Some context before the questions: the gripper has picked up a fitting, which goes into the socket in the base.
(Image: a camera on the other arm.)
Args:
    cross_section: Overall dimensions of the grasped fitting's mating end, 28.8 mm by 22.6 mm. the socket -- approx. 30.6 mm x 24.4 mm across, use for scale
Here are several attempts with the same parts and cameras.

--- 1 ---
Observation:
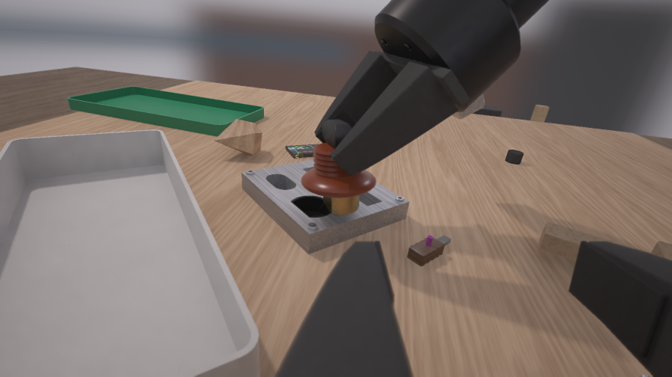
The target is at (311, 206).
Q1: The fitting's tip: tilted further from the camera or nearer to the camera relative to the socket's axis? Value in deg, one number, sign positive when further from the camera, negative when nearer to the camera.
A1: -6.4
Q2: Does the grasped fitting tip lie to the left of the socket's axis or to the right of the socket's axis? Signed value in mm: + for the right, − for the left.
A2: 19.4
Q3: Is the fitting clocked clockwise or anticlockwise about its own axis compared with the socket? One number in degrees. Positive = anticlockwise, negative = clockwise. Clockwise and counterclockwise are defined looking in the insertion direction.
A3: -20.9
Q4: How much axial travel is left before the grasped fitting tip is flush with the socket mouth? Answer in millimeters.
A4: 2.3 mm

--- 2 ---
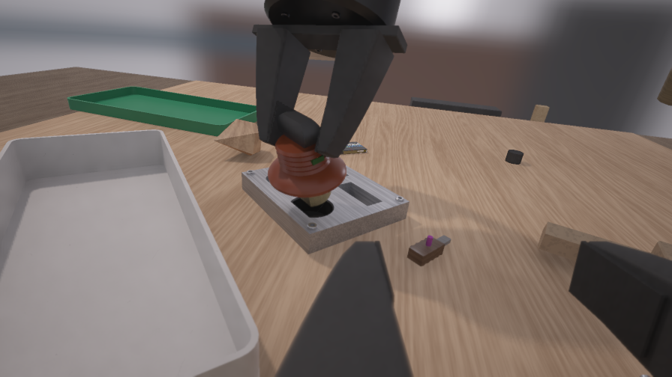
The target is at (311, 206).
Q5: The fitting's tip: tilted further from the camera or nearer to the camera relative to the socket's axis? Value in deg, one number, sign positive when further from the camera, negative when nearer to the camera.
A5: 11.2
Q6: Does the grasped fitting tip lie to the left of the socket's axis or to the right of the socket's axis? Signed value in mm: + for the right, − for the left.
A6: -0.8
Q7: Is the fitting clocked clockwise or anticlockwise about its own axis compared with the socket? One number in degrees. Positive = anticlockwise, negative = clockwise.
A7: 0.6
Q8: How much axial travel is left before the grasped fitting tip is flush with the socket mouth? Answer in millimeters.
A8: 9.1 mm

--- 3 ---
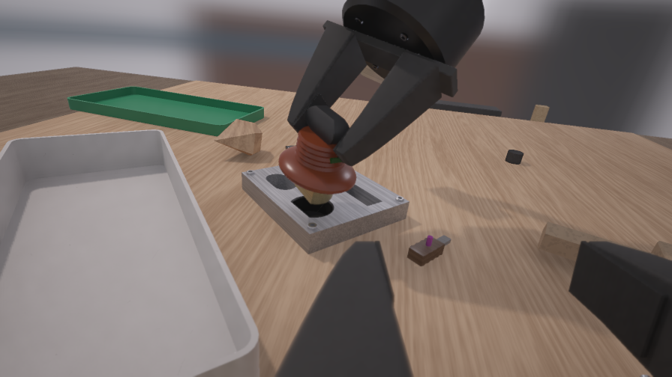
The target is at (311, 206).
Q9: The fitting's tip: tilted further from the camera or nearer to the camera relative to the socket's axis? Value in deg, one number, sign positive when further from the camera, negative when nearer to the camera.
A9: 7.3
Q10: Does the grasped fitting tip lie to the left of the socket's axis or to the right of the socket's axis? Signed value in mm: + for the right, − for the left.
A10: -0.2
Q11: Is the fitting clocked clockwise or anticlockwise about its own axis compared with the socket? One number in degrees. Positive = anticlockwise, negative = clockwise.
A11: -1.9
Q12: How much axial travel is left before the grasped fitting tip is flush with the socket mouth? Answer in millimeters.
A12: 10.9 mm

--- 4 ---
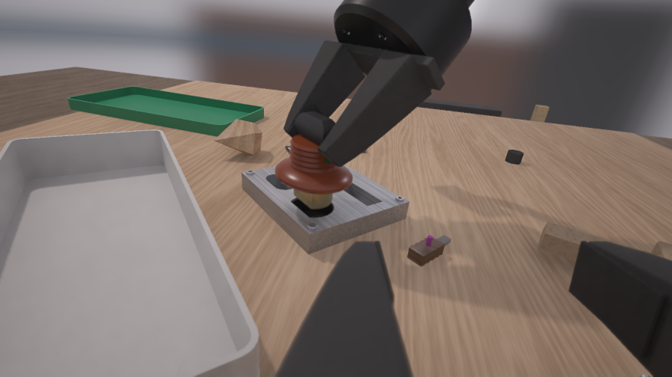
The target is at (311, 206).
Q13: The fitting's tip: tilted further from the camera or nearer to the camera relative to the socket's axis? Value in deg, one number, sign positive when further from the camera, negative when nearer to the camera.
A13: 0.0
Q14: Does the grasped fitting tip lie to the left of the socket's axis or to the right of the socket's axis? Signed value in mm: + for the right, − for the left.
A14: 0.0
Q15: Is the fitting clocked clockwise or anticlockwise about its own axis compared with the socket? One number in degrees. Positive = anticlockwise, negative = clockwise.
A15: 0.0
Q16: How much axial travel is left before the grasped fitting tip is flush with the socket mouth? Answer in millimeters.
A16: 5.2 mm

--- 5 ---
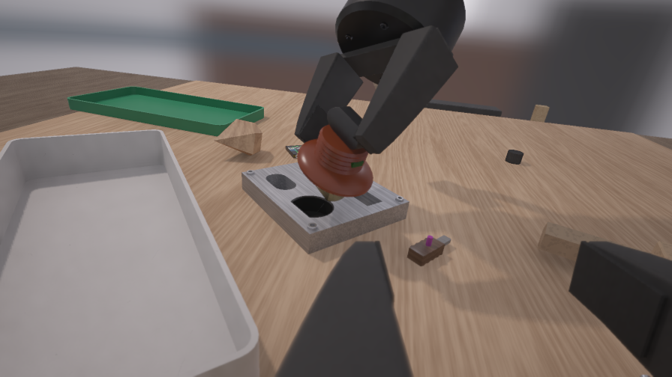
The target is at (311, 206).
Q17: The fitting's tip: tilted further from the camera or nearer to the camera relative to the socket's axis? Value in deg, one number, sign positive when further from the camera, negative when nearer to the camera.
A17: 16.0
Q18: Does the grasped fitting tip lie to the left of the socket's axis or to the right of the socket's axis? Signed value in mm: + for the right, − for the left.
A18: 10.4
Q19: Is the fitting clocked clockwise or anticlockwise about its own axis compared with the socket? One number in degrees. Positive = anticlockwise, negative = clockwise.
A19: 0.1
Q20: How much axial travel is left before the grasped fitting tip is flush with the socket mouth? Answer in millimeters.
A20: 13.2 mm

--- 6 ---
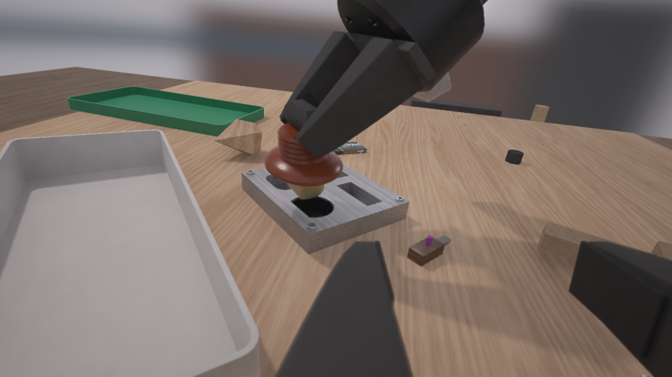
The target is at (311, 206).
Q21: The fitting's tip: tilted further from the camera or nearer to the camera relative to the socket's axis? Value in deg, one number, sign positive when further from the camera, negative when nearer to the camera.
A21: 5.9
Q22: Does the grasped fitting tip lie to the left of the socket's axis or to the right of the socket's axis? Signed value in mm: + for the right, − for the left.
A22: -6.3
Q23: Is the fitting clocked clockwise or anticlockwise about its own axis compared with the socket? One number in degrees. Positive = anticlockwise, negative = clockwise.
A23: -4.9
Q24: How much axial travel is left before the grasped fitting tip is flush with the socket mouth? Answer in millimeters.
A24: 12.8 mm

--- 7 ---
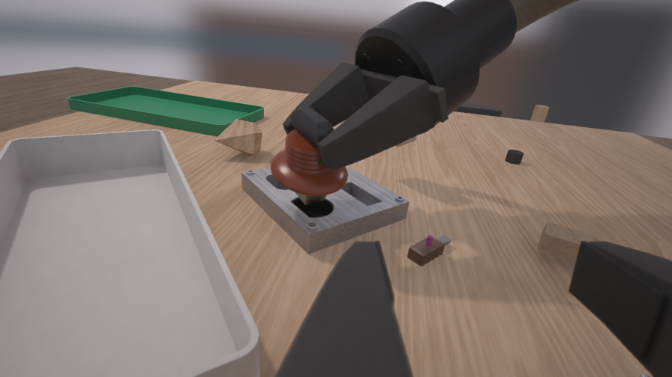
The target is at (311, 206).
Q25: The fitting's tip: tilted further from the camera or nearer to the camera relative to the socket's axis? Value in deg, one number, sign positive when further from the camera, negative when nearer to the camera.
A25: 10.5
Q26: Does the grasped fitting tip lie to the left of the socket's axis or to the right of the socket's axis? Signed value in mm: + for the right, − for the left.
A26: -3.7
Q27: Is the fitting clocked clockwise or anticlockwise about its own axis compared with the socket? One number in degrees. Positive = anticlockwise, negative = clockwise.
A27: -2.1
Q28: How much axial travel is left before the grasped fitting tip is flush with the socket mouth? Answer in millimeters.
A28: 8.1 mm

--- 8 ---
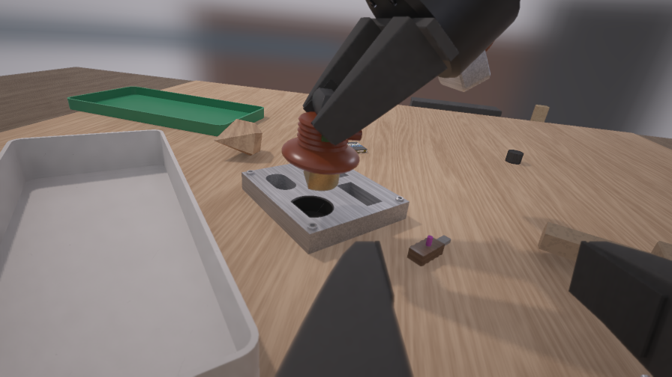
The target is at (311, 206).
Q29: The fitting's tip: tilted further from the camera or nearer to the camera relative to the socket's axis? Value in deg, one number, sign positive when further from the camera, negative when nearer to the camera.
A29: 0.3
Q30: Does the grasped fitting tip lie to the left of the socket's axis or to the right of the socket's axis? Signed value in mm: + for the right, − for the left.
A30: 2.8
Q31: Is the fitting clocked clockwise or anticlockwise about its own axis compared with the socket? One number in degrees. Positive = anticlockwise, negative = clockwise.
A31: -24.8
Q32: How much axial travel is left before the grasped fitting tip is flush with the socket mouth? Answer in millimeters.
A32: 21.2 mm
